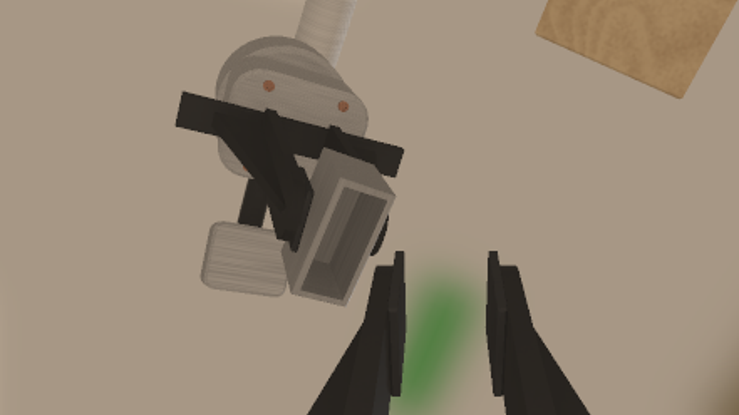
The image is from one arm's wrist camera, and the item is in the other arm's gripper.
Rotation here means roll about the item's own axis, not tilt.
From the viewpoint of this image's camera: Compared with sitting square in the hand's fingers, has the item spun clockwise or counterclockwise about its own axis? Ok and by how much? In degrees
Clockwise, 6.0°

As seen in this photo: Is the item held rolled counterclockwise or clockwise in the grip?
Clockwise

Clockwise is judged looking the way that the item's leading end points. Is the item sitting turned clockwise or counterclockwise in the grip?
Counterclockwise
